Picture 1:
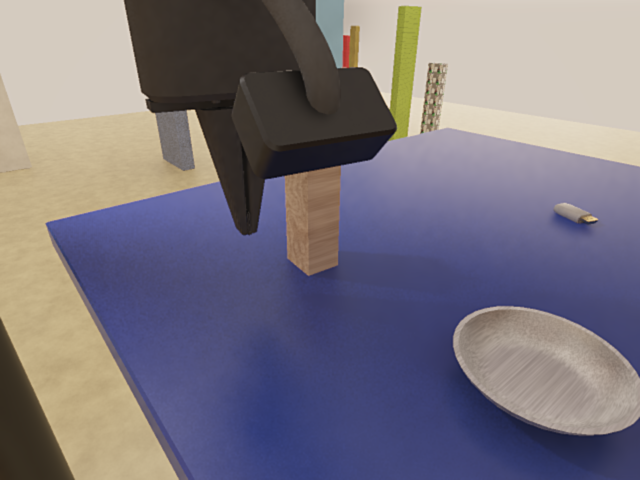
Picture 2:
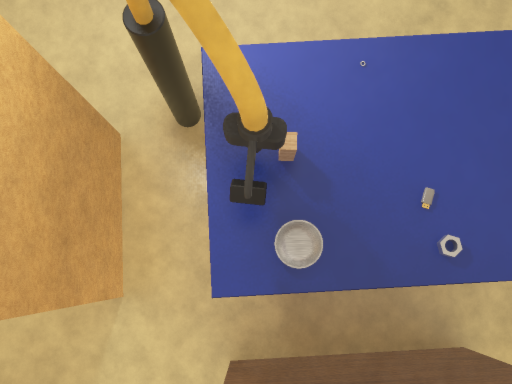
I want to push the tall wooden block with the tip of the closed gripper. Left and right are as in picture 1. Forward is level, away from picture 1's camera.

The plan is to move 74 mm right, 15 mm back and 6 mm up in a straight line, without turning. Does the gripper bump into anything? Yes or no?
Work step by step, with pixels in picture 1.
Path of the gripper's tip: [246, 231] to [349, 234]
Height above the table: 50 mm to 56 mm
Nothing is in the way.
Answer: No
